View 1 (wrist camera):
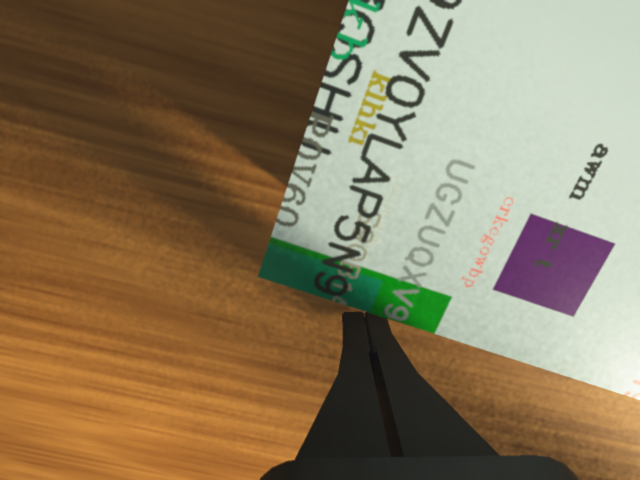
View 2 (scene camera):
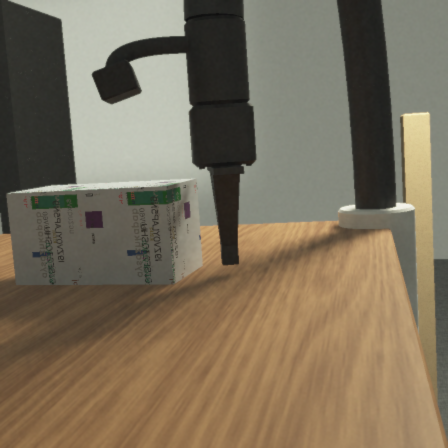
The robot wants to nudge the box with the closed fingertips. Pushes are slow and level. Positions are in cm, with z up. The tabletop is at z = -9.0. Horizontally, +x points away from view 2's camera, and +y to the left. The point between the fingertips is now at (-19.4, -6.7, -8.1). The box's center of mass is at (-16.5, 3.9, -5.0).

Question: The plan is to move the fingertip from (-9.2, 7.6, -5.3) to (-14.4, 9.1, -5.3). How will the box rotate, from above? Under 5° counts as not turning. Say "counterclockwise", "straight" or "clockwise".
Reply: counterclockwise
